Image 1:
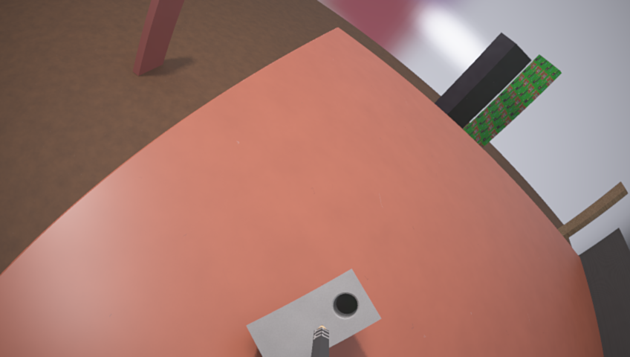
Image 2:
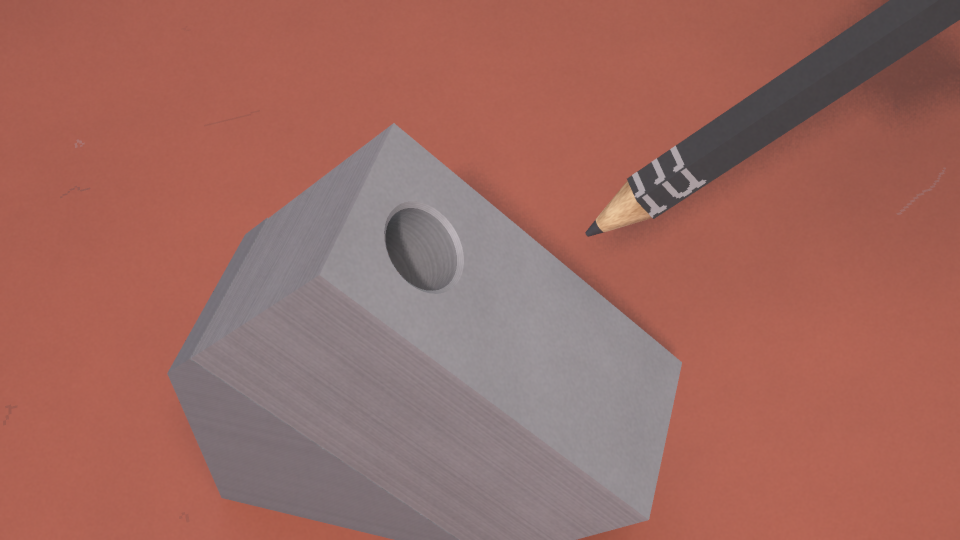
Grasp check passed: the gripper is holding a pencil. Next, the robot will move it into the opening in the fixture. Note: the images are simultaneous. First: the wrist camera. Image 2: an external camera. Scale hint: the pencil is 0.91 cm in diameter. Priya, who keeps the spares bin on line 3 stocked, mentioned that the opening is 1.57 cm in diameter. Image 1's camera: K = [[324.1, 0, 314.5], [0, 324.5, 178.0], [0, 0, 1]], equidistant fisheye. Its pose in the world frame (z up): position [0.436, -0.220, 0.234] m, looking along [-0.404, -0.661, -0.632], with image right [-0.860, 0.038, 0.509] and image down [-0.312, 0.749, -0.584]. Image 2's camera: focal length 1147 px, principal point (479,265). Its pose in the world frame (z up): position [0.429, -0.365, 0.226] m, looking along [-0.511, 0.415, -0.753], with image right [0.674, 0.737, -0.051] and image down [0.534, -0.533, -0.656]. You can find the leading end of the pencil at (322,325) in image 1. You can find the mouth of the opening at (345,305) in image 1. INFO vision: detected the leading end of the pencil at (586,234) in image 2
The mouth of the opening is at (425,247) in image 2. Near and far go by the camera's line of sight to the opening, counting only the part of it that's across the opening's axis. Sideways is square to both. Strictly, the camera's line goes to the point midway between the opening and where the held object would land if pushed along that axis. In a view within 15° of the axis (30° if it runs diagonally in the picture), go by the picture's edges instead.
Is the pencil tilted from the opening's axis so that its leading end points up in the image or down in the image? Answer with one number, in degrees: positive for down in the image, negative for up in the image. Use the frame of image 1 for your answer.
-18
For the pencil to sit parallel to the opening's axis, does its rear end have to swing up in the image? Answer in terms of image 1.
yes
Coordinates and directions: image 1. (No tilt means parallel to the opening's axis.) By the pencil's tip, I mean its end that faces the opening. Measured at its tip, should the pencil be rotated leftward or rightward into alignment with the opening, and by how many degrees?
Rightward, 4°
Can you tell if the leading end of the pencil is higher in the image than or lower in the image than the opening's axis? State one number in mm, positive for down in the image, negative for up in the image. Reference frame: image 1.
+9.9
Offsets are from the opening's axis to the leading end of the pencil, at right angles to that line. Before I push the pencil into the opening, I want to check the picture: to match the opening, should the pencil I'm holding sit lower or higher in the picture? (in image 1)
higher
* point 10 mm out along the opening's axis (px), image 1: (344,306)
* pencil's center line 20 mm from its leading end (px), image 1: (321,341)
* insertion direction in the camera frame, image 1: [0.13, 0.33, 0.93]
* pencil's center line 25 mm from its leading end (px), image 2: (710,152)
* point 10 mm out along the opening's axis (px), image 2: (460,225)
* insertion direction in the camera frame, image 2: [-0.63, 0.35, 0.69]
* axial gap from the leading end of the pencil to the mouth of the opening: 25.0 mm
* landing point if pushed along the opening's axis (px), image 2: (492,285)
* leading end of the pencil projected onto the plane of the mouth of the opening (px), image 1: (326,321)
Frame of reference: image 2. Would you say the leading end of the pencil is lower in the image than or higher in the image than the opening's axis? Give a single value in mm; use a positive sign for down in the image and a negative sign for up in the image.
+11.9
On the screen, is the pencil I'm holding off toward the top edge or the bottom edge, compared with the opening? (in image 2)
bottom
